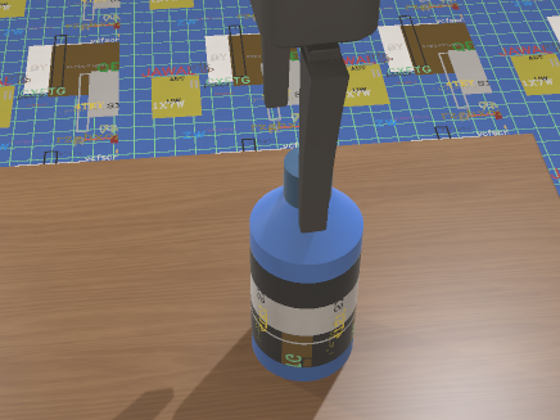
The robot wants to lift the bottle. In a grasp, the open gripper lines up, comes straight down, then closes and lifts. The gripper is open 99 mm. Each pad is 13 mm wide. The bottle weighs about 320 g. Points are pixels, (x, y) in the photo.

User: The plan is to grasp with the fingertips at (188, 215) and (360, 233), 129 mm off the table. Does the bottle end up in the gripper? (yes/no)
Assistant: no
